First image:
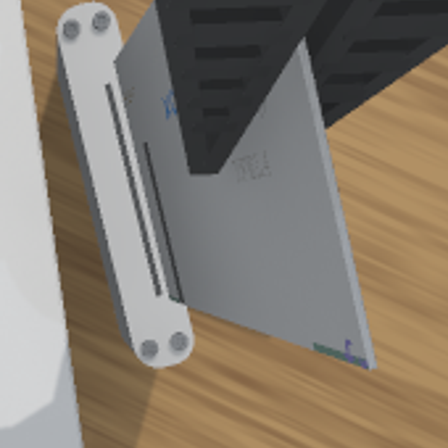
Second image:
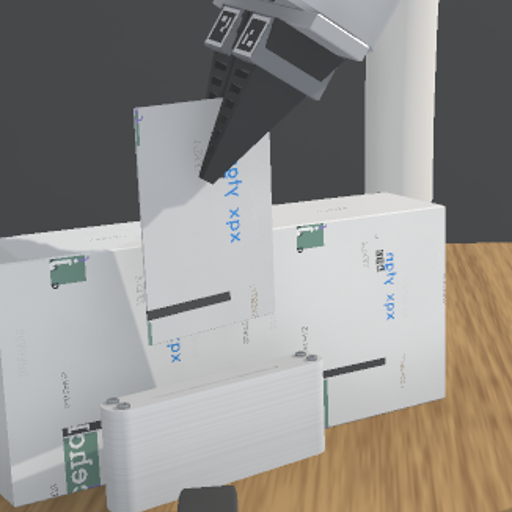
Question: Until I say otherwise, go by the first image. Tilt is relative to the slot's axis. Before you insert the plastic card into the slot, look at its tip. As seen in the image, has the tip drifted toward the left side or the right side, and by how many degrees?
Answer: The left side, 5 degrees
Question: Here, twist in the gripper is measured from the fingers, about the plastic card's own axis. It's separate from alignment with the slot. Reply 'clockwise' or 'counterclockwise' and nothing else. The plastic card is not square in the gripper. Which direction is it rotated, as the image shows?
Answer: counterclockwise
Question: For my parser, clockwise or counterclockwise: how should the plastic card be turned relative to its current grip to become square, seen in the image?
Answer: clockwise
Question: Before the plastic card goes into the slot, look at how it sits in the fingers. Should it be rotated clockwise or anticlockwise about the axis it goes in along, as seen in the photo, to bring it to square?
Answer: It should be rotated clockwise.
